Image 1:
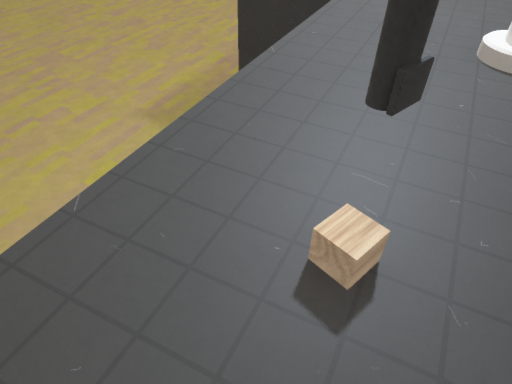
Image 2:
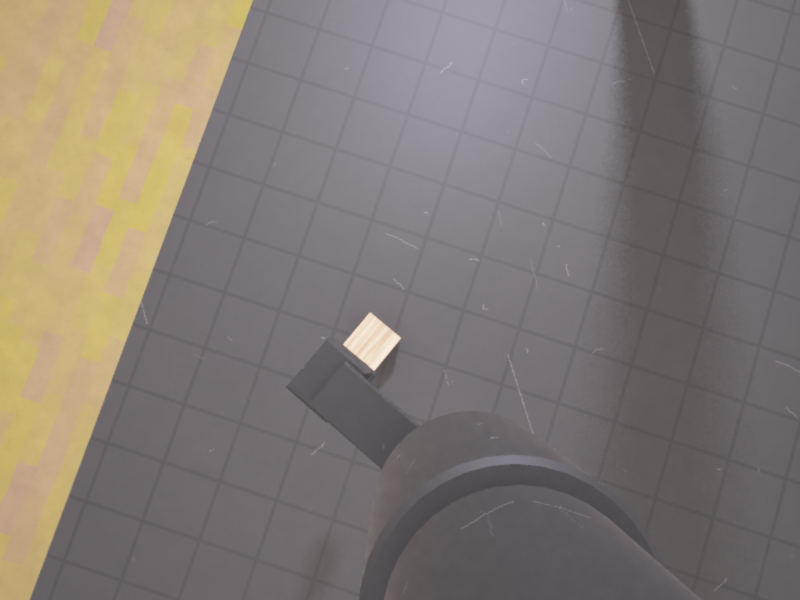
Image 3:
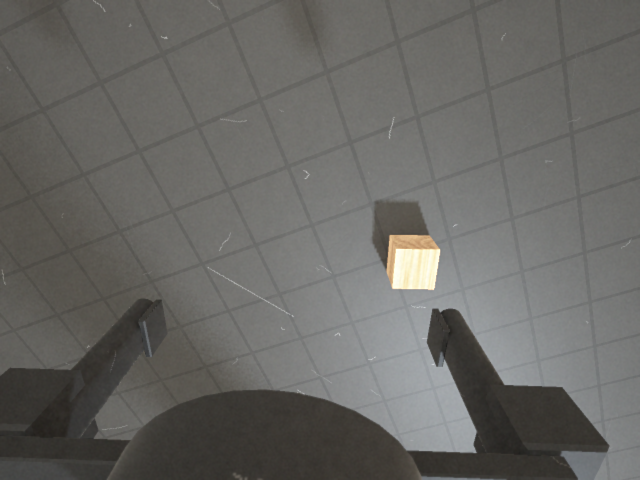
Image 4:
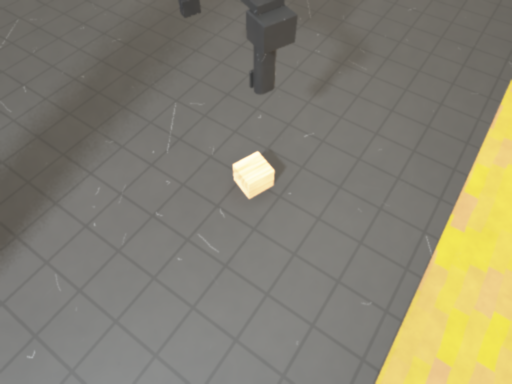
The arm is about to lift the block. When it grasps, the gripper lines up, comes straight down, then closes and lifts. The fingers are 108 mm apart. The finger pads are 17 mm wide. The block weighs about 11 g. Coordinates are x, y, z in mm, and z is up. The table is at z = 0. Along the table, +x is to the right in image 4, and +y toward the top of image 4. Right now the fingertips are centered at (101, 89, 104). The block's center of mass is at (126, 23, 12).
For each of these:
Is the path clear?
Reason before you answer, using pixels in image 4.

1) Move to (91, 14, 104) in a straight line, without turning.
Path of the gripper's tip: (223, 46) to (202, 111)
Height above the table: 104 mm to 104 mm
Nothing is in the way.
Answer: Yes.
